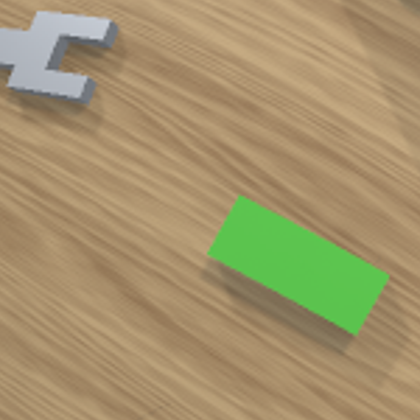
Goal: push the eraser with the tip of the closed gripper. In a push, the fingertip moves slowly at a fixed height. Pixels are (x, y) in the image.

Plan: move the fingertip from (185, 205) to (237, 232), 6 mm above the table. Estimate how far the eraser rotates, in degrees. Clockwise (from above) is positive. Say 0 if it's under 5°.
0
